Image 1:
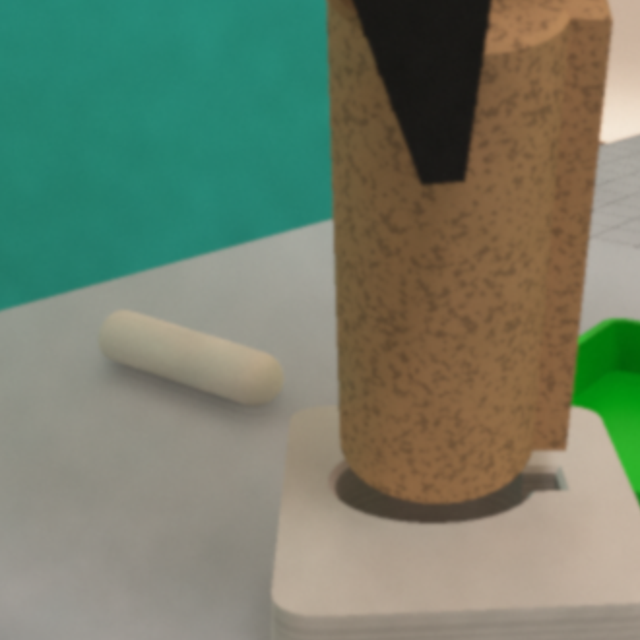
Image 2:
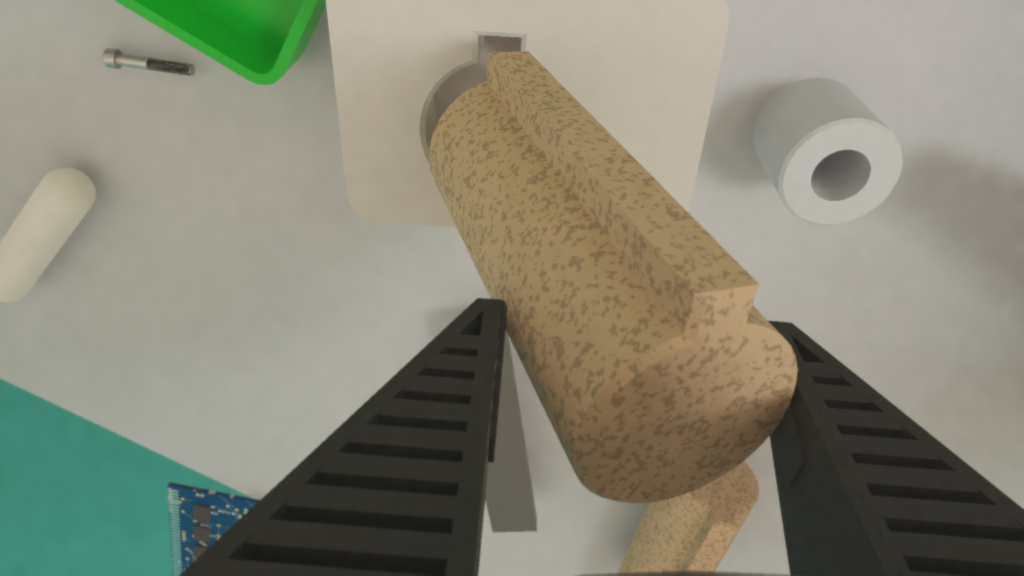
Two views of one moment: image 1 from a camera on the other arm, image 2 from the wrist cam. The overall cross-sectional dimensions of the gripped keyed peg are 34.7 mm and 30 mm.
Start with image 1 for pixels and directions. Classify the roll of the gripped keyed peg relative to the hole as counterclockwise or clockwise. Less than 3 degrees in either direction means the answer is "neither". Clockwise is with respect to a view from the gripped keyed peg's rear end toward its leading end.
neither
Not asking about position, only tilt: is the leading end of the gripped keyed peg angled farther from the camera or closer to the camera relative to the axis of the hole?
Farther
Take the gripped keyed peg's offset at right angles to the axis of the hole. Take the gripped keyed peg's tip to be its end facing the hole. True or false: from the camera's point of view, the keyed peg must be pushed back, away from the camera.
True
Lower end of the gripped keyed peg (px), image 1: (438, 439)
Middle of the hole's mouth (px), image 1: (434, 479)
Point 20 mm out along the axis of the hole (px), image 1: (437, 362)
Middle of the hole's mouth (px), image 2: (496, 135)
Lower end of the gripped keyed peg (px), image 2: (500, 148)
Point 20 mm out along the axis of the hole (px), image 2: (489, 178)
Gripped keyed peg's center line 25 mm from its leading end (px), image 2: (543, 210)
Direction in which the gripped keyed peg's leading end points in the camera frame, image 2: [-0.31, -0.59, 0.75]
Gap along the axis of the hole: 7.5 mm
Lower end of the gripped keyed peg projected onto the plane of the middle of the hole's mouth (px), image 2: (503, 133)
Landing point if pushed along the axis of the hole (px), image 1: (437, 483)
